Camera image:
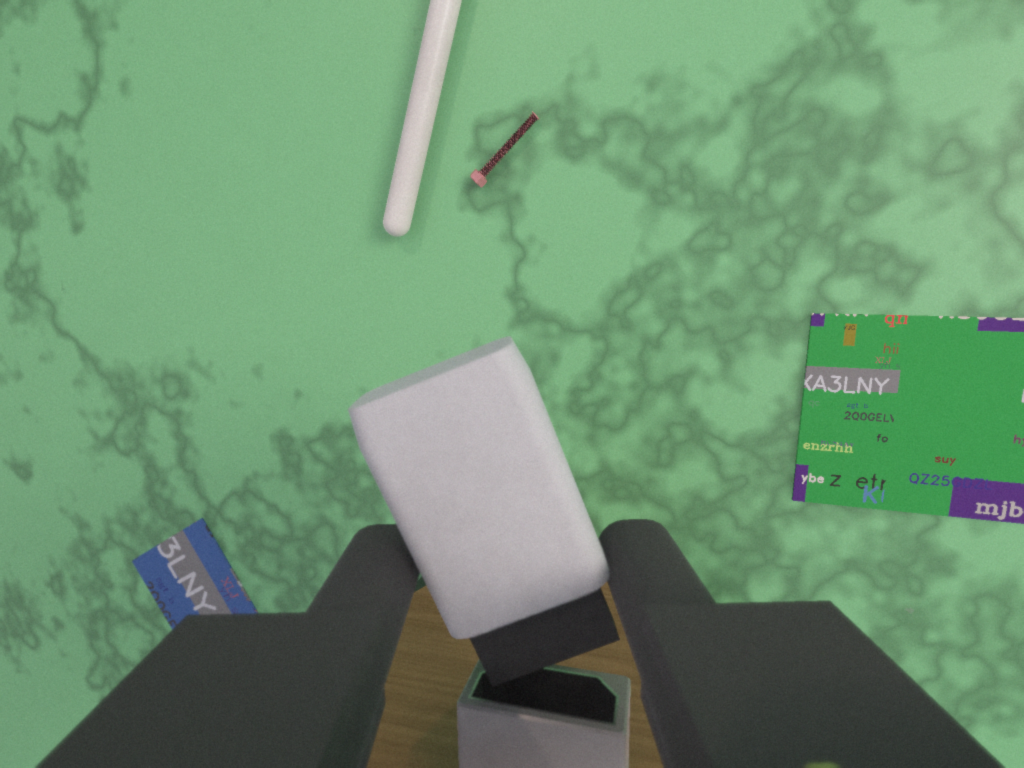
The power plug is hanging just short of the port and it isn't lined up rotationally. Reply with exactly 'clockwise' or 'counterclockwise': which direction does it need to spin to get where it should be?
clockwise
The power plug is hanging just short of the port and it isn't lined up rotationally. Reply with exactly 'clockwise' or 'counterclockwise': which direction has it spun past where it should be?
counterclockwise
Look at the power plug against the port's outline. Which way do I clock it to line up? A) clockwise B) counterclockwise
A
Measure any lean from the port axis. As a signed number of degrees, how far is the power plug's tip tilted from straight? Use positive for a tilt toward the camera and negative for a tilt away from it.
-5°
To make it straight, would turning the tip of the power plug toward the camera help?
Yes
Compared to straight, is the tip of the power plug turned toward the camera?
No
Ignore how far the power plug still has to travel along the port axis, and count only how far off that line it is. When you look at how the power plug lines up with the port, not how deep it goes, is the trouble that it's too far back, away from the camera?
Yes
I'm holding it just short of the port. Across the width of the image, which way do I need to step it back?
To the left.
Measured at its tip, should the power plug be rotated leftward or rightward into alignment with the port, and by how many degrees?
Leftward, 21°
